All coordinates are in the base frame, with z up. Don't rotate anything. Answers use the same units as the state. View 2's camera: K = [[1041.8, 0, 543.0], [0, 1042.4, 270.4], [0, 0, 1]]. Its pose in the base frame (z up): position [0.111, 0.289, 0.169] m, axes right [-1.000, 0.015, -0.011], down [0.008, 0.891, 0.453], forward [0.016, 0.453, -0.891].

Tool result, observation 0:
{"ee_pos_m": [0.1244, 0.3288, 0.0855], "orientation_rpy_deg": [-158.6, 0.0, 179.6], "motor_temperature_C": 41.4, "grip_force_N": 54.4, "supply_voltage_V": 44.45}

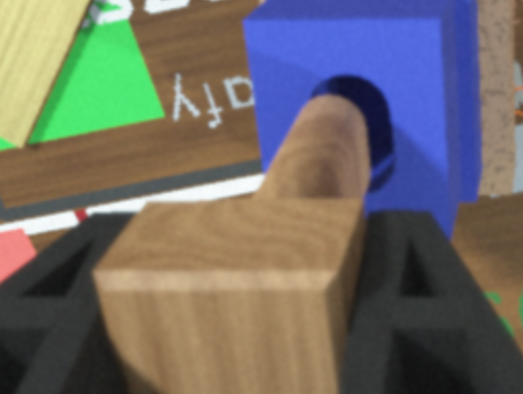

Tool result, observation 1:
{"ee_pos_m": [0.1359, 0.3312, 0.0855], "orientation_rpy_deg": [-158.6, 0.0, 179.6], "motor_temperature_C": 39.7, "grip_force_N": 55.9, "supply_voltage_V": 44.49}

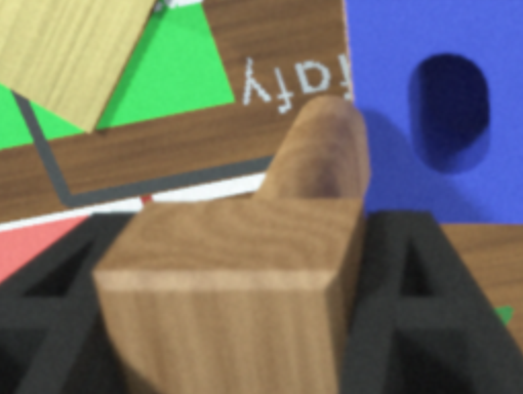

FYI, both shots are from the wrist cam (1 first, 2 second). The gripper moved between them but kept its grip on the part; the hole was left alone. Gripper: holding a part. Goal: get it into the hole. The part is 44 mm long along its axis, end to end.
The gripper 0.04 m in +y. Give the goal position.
[0.1359, 0.3712, 0.0855]

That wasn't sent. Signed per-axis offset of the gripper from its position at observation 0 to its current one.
[0.0115, 0.0024, 0.0000]
